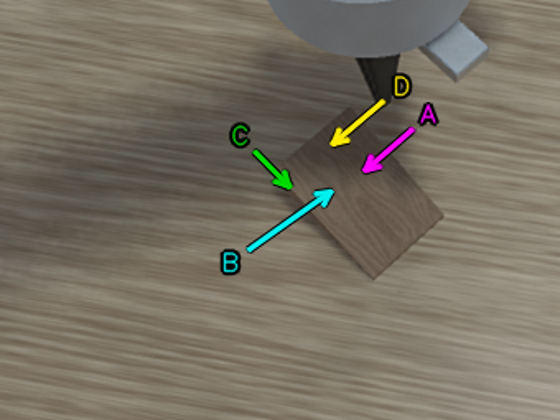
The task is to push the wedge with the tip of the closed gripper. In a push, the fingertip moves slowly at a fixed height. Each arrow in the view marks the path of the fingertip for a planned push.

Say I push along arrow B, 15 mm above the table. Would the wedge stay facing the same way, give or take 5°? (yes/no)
yes
